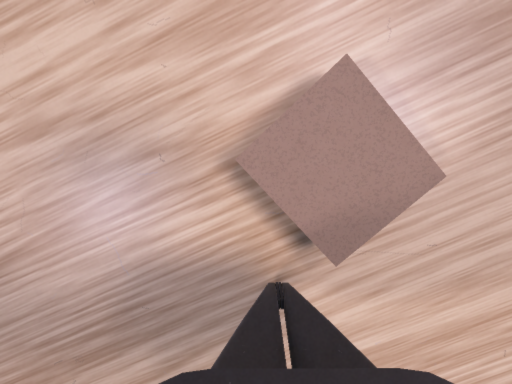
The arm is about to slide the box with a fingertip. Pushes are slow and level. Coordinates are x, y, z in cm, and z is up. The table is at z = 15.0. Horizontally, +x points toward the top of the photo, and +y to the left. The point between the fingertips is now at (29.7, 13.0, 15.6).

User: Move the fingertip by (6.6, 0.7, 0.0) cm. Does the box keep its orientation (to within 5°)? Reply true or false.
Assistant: false
